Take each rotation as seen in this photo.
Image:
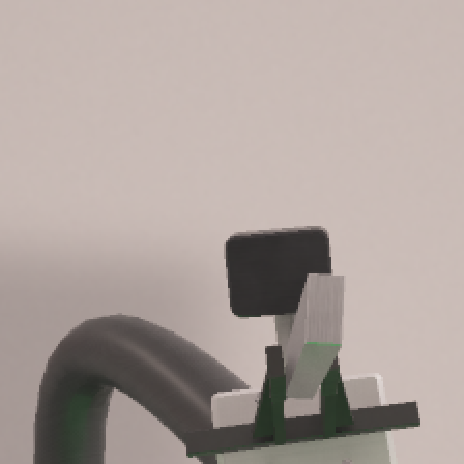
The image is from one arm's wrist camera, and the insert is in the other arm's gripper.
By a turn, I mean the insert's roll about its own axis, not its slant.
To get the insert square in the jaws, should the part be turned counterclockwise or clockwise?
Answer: Counterclockwise

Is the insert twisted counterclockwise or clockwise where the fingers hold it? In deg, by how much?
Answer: 11 deg clockwise

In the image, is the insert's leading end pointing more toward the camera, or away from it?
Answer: Toward
